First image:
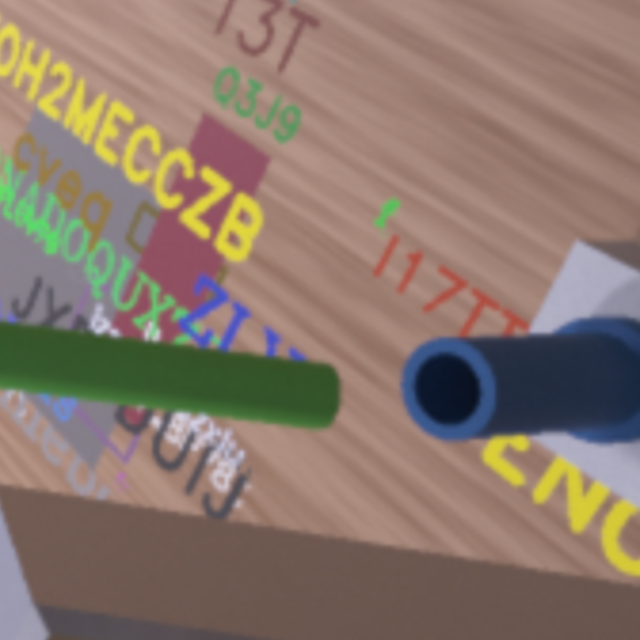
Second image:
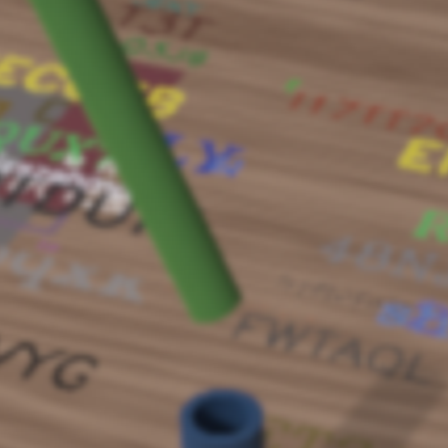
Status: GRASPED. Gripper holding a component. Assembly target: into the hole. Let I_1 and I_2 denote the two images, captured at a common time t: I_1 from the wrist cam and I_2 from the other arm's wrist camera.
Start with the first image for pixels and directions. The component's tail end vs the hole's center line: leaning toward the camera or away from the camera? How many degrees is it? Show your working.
If it were straight, the component would be seen about 42° from end-on
It's seen about 61° from end-on
Its tail end leans 61 - 42 = 19° away from the camera, so its tip points toward the camera
=> 19 deg away
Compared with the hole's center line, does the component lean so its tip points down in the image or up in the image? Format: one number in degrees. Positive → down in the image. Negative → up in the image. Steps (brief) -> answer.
Tip at (322, 396)
30 mm back along its center line: (81, 365)
If it were straight, that would be at (126, 408)
The difference has a component of 46.9 px up in the image
At about 8.56 px/mm, that's 46.9 / 8.56 = 5.5 mm
Its tail end leans asin(5.5 / 30) = 11° that way, so its tip points down in the image
=> 11
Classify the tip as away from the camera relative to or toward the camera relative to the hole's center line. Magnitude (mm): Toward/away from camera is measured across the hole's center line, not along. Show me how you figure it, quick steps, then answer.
The first image: tip at (322, 396), hole at (446, 389)
The second image: tip at (216, 305), hole at (221, 415)
Let g be the gap along the axis, d the offset away from the first image's camera, and s the offset downward in the first image
s ≈ 0.0 mm
In the first image it looks 13.1 mm out along the axis: 0.62 g + 0.79 d = 13.1
In the second image it looks 16.1 mm out along the axis: 0.76 g - 0.17 d - 0.63 s = 16.1
Solving: g = 21.2 mm, d = 0.0 mm
=> 0.0 mm
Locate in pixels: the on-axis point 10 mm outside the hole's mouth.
(389, 392)
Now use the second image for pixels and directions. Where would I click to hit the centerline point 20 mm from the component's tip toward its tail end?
(160, 193)
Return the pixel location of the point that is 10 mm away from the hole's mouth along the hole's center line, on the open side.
(219, 365)
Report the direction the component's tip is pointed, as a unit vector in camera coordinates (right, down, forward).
[0.33, 0.74, 0.59]
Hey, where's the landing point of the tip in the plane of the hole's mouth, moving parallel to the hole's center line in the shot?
(221, 415)
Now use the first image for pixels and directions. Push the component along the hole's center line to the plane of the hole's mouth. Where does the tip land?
(446, 389)
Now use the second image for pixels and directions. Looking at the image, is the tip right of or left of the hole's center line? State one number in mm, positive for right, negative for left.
0.0
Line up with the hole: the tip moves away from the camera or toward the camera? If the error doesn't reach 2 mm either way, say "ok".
ok
